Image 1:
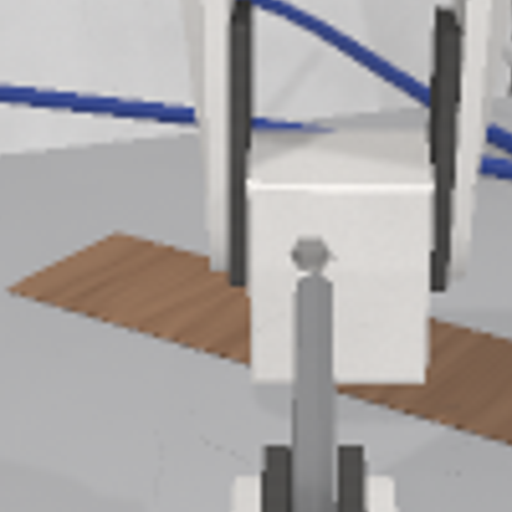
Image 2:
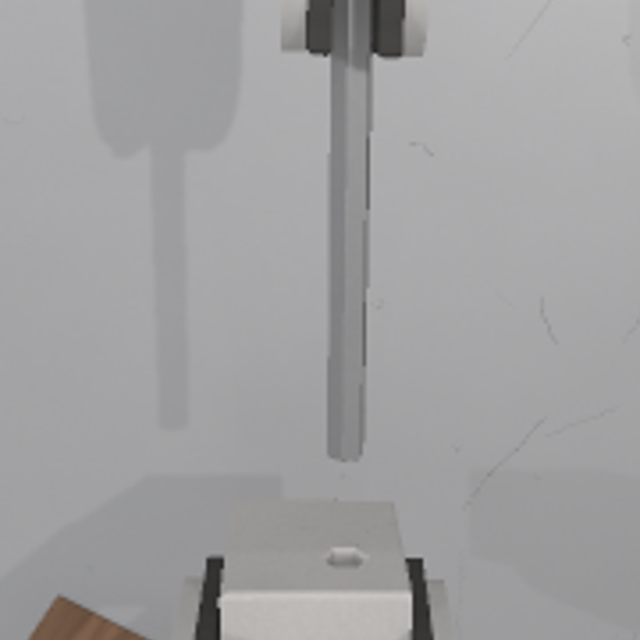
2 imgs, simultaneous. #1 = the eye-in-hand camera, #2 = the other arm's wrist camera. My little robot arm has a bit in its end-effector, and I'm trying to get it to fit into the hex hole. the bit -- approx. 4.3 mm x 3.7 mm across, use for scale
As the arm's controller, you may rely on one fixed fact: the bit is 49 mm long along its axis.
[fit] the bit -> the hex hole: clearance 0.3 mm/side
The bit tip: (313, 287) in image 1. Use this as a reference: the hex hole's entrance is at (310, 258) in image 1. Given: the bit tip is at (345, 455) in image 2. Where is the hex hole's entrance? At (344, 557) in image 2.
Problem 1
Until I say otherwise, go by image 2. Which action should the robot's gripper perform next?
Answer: Turn the bit 17 deg clockwise, as seen from its back end. Shift the bit 4.1 mm farther from the camera. Then push it straight in.
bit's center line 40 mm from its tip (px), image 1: (313, 499)
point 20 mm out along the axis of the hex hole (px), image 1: (310, 343)
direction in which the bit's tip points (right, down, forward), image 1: [-0.05, -0.57, 0.82]
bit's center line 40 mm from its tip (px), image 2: (351, 71)
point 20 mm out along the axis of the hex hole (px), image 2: (347, 398)
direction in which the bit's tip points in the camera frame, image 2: [-0.04, 0.91, 0.42]
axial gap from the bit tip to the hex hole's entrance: 14.7 mm
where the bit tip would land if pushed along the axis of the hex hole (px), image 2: (343, 572)
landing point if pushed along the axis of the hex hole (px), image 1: (313, 227)
